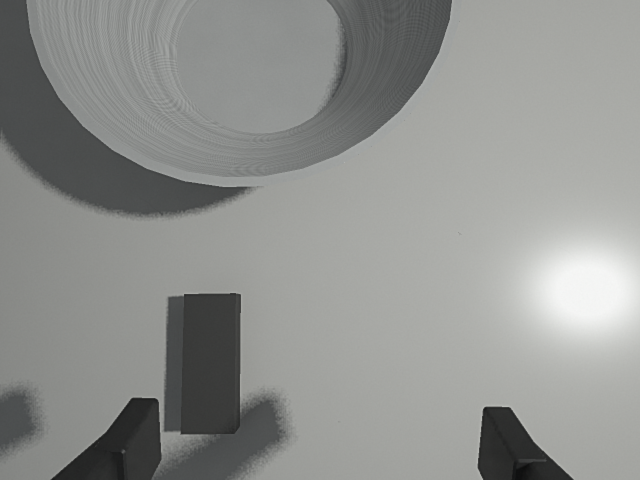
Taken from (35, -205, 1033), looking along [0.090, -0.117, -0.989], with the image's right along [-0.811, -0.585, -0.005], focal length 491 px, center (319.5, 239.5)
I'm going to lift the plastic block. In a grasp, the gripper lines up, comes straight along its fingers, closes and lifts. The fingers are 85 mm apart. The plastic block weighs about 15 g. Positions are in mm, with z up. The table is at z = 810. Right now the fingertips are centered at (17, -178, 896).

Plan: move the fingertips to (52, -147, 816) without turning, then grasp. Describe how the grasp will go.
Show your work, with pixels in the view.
Open fingertips: (110, 398) and (310, 403)
Their height above the table: 6 mm
Way in: clear.
The fingers overlap it by 10 mm from their tips.
Width at the pads: 21 mm
Once gripped, the pads press on it head-on.
Weight: about 15 g
Center of mass: (212, 361)
The pads can hold that.
Answer: It's held firmly, and lifts cleanly.

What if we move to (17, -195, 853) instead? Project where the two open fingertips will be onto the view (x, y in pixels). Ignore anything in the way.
(228, 362) and (467, 368)

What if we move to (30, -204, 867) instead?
(206, 321) and (462, 328)

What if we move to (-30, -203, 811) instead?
(344, 403) and (541, 408)

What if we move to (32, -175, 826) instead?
(181, 375) and (389, 380)
